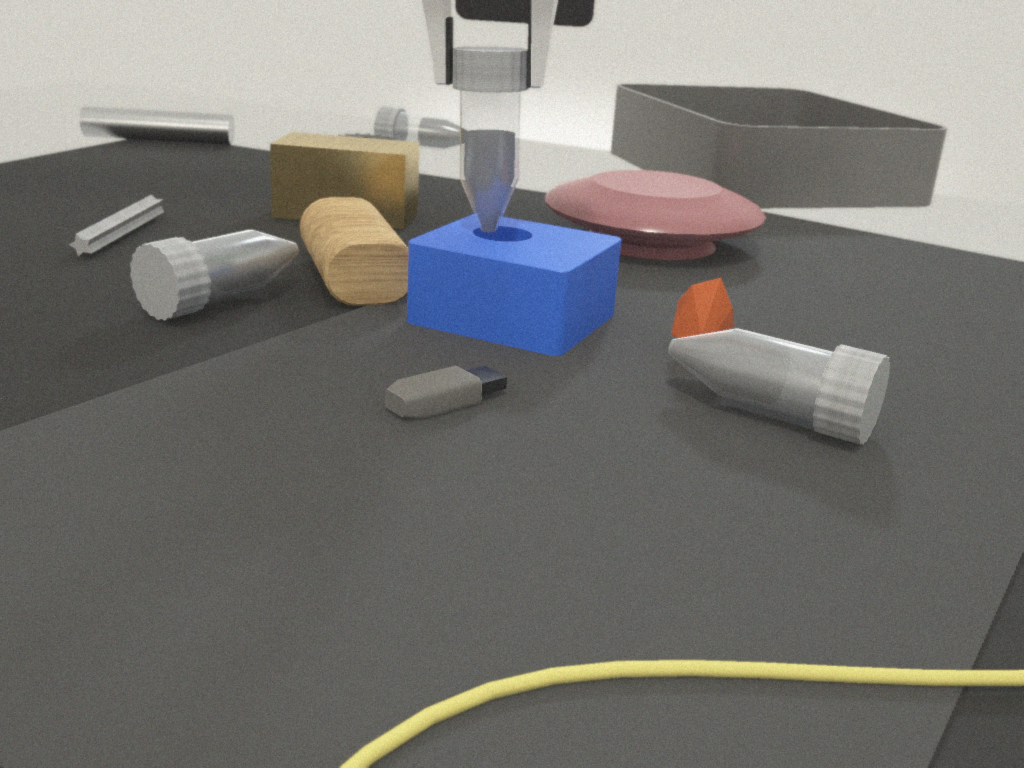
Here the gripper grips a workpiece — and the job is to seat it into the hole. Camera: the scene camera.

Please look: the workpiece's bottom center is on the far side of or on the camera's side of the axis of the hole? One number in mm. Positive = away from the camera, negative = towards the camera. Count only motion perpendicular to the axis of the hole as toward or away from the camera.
2.2
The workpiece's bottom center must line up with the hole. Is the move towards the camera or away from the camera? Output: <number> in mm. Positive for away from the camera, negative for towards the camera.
-2.2
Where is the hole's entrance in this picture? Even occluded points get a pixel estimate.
[502, 233]
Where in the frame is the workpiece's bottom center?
[488, 230]
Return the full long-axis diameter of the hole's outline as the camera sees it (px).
60
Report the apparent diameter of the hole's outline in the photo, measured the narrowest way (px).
15
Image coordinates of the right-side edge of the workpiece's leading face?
[495, 230]
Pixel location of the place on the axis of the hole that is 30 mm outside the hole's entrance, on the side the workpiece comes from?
[507, 158]
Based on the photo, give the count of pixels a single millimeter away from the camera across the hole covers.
0.6
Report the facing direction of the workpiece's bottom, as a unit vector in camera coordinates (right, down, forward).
[-0.02, 0.93, 0.36]
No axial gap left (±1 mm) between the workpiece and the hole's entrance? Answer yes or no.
yes
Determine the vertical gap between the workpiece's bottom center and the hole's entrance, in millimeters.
0.3
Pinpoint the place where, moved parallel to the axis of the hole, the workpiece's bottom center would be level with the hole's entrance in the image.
[488, 231]
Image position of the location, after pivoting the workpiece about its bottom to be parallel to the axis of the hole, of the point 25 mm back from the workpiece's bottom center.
[492, 168]
